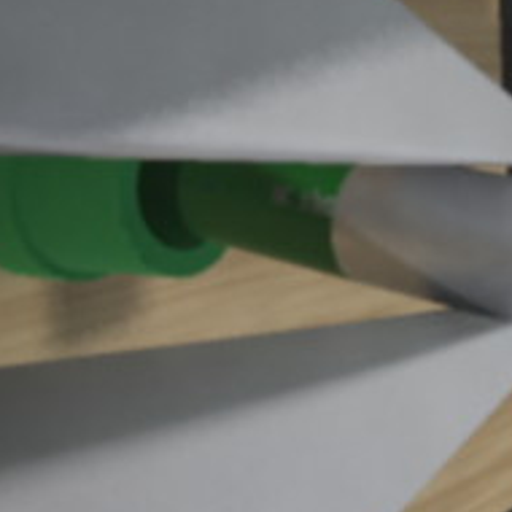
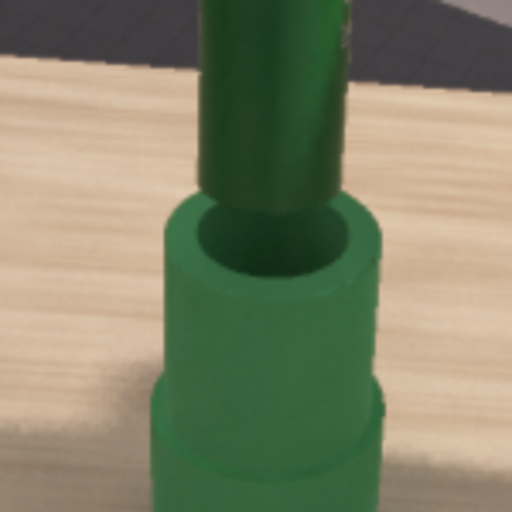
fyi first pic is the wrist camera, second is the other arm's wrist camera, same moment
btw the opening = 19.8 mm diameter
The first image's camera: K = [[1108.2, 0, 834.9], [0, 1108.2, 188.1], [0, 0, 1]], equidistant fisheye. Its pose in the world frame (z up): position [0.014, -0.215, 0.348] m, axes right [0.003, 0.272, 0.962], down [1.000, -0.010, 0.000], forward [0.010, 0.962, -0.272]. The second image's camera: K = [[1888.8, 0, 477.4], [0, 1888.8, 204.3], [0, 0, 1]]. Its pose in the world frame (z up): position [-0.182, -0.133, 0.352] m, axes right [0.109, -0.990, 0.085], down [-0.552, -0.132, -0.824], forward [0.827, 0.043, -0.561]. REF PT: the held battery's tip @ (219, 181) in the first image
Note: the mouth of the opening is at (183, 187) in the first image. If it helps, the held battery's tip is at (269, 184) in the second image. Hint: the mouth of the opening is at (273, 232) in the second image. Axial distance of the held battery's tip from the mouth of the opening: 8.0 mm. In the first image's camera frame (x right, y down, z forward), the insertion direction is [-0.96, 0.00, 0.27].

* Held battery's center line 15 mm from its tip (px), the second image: (273, 73)
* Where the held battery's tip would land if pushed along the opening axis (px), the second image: (268, 236)

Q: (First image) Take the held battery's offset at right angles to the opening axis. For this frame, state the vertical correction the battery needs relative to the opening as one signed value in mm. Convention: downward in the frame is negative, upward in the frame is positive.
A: -0.9 mm

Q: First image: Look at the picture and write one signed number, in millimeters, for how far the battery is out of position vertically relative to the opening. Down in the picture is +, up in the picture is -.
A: -0.9 mm
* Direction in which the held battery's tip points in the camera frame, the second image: [-0.08, 0.90, 0.42]
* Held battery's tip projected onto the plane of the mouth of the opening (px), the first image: (186, 181)

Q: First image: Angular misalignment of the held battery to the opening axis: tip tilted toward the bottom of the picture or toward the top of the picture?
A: Up

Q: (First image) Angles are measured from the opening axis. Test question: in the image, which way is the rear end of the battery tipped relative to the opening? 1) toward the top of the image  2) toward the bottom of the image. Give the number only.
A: 2
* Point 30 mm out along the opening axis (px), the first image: (319, 187)
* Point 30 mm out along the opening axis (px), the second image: (279, 29)

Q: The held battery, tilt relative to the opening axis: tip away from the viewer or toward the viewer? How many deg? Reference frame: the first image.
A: 1° toward

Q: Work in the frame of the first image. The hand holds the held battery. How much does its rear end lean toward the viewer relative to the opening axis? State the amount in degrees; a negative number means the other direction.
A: -1
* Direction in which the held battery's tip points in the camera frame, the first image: [-0.96, -0.16, 0.25]
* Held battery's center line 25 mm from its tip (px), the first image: (338, 209)
